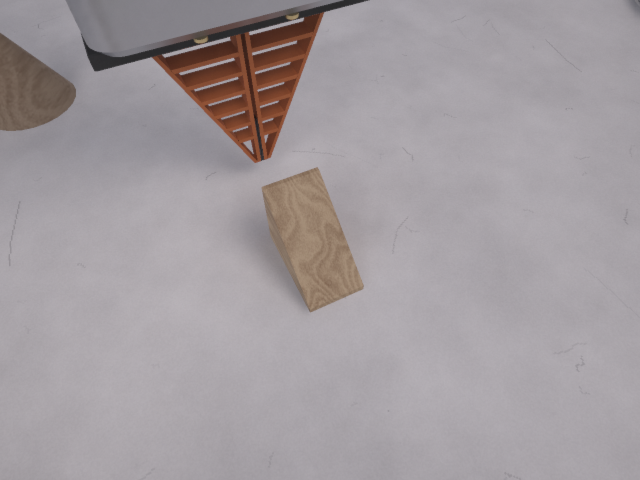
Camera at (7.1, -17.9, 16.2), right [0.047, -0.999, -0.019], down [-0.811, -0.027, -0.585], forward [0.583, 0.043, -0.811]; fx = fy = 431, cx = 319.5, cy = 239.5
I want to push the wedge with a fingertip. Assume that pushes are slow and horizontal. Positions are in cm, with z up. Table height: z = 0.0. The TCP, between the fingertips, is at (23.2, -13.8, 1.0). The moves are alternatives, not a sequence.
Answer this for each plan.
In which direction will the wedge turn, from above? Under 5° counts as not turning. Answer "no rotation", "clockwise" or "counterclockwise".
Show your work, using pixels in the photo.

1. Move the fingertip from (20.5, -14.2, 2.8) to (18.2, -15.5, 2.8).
Center of mass: (308, 236)
Path: (255, 168) to (278, 210)
Looking along the push, its line passes 1.0 cm right of the center of mass.
Pushing on the right turns it counterclockwise.
Answer: counterclockwise

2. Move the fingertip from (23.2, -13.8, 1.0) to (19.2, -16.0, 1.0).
Center of mass: (308, 236)
Path: (260, 156) to (297, 219)
The line of the push goes through the center of mass.
That leaves almost no lever to turn it.
Answer: no rotation
